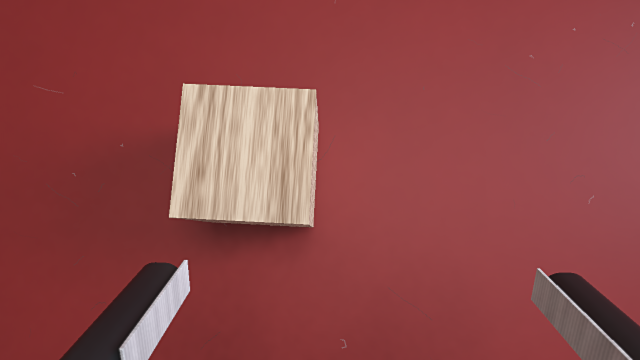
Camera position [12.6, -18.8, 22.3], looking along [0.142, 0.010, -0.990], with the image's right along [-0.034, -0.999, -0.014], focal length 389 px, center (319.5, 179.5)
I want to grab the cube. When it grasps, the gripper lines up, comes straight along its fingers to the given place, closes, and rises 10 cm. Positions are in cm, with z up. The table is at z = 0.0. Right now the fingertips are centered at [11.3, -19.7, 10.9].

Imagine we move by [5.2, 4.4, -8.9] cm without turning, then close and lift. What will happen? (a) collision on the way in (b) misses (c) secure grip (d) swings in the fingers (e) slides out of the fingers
c
